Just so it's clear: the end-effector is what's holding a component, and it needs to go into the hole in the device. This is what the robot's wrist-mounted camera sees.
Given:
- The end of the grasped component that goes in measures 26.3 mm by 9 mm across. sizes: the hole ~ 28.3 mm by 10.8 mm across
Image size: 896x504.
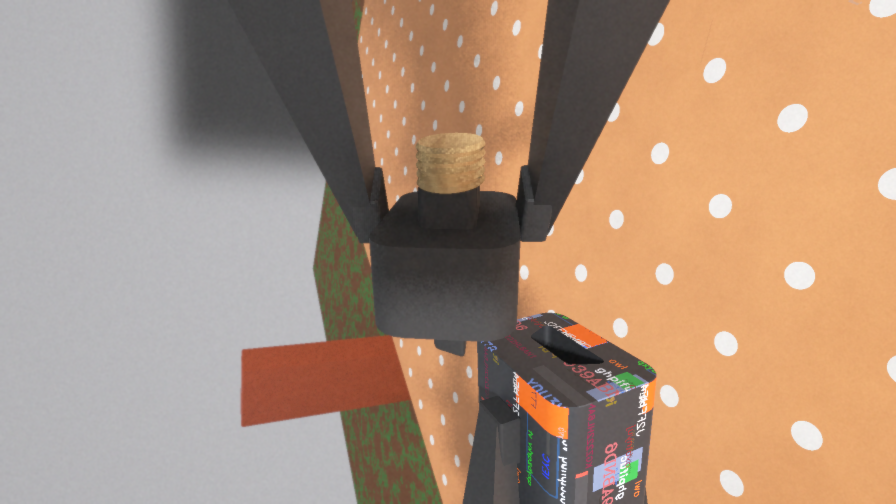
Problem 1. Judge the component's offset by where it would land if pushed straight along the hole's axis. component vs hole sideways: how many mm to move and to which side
32.9 mm, right

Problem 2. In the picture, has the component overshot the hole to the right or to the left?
It has overshot to the left.

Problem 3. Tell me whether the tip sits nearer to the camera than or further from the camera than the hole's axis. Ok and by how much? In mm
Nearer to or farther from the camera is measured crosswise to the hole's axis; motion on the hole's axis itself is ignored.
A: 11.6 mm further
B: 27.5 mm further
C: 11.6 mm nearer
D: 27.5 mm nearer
C

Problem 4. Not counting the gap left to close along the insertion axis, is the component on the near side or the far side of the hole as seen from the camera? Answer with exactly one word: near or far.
near

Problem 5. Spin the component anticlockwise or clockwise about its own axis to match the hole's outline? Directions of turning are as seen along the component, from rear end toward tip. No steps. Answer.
anticlockwise

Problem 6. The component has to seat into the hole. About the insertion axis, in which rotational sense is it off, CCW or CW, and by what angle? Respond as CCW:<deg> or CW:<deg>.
CW:31

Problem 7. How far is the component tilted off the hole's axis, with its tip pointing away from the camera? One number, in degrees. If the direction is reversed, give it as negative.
3
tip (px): (453, 332)
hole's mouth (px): (561, 345)
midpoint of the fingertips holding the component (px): (452, 225)
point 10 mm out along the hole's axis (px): (562, 316)
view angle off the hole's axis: 62 degrees
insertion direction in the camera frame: [0.05, 0.95, 0.30]

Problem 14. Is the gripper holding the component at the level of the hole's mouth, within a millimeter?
no
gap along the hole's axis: 10.1 mm
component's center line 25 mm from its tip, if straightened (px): (449, 251)
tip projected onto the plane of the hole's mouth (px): (454, 362)
